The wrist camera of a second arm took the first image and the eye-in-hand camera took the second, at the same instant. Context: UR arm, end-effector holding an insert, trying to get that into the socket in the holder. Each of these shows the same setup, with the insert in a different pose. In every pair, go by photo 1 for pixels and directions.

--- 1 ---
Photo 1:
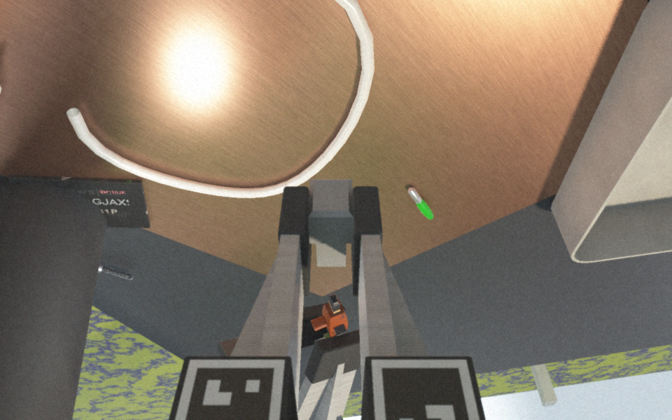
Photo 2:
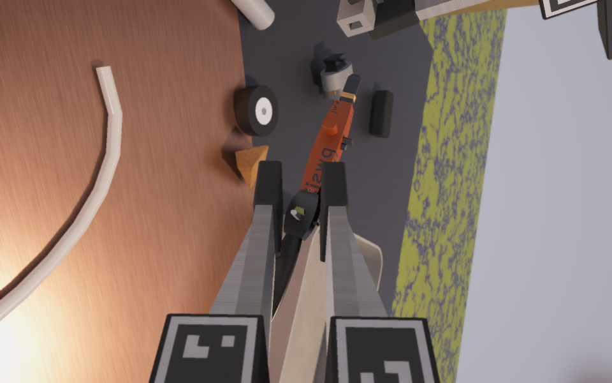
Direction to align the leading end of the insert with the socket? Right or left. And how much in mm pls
Left, 0.6 mm
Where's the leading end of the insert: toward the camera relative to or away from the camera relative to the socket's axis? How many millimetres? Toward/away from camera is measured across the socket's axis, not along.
Toward, 3.2 mm

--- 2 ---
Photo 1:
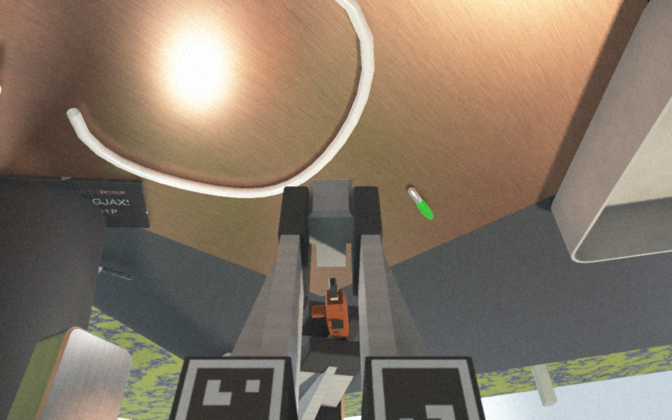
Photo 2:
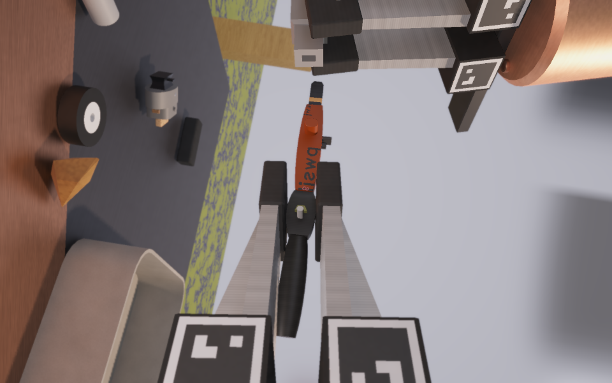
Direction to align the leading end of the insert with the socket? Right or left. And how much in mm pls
Left, 0.1 mm
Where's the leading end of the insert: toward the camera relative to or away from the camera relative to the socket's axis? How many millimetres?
Toward, 3.0 mm

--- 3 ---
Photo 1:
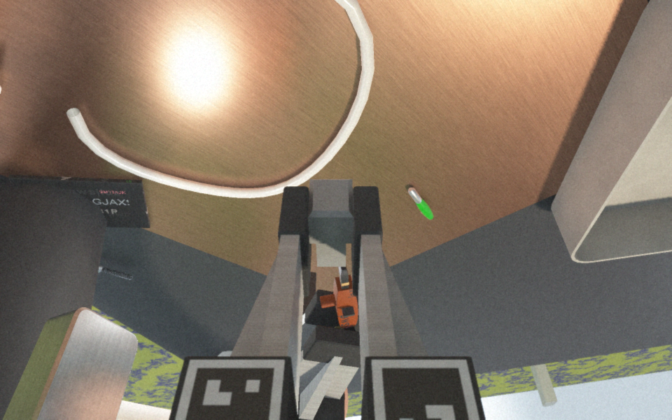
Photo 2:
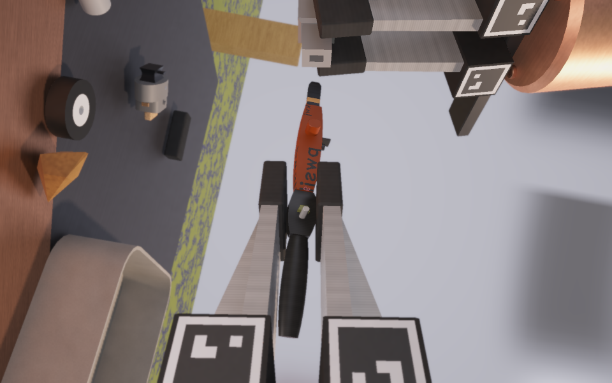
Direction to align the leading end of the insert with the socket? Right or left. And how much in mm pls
Left, 3.3 mm
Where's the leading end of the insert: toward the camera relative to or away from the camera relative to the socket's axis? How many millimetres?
Away, 0.3 mm

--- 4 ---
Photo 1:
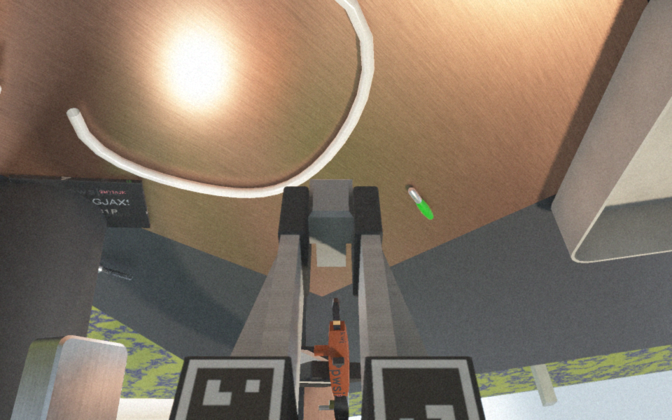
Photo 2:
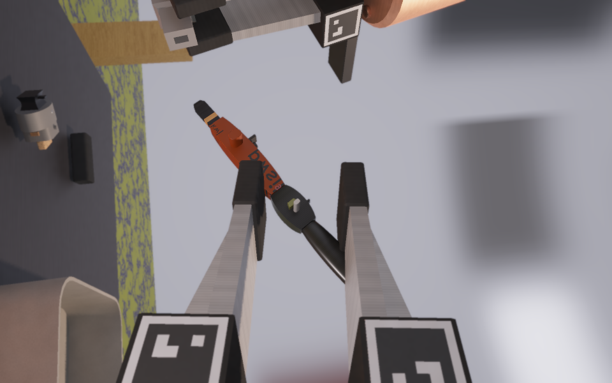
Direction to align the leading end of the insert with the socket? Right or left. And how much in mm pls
Left, 1.1 mm
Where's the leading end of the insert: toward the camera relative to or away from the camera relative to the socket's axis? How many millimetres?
0.0 mm

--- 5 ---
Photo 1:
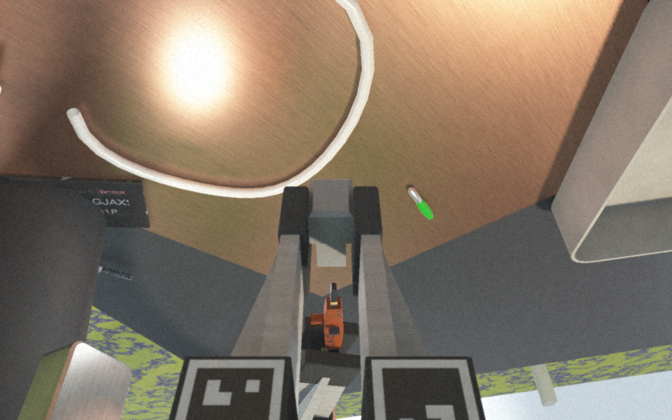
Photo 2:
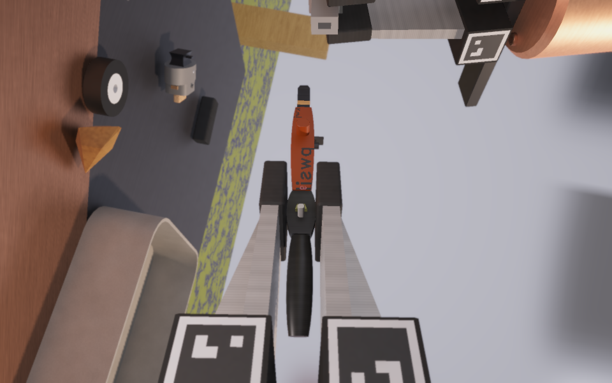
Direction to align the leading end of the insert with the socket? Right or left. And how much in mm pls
Left, 0.6 mm
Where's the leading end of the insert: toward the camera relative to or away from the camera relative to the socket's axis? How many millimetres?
Away, 5.8 mm
